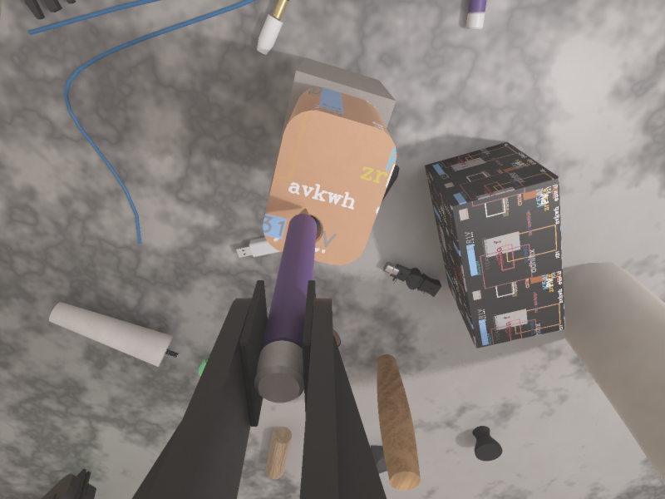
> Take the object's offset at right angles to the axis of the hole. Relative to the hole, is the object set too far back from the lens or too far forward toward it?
Too far forward toward the lens, 9.9 mm.
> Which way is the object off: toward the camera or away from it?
Toward the camera, 9.9 mm.
